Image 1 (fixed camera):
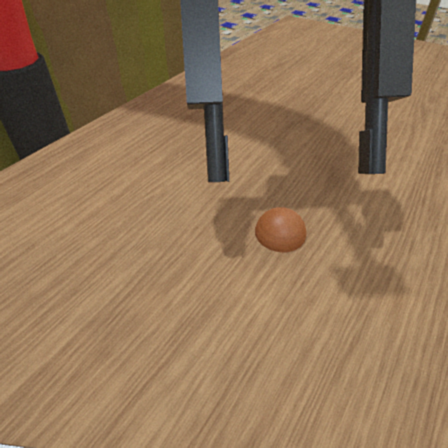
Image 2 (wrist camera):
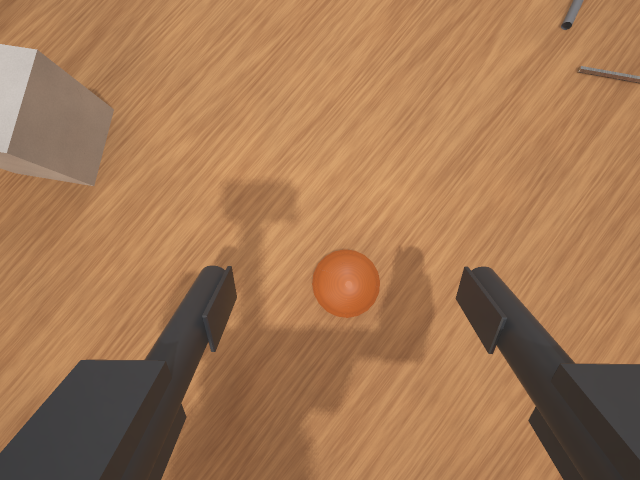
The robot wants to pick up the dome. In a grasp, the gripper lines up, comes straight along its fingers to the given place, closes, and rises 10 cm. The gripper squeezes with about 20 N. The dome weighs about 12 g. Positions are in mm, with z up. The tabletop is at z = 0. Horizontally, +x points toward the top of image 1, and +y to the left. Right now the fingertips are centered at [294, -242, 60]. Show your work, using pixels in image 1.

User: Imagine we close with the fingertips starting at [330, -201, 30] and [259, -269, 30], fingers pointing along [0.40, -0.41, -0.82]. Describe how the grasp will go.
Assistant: Open fingertips: [237, 179] and [336, 242]
Their height above the table: 30 mm
Way in: clear.
Between the pads: nothing. They close 5 mm short of it.
Answer: The fingers miss it, and close on air.
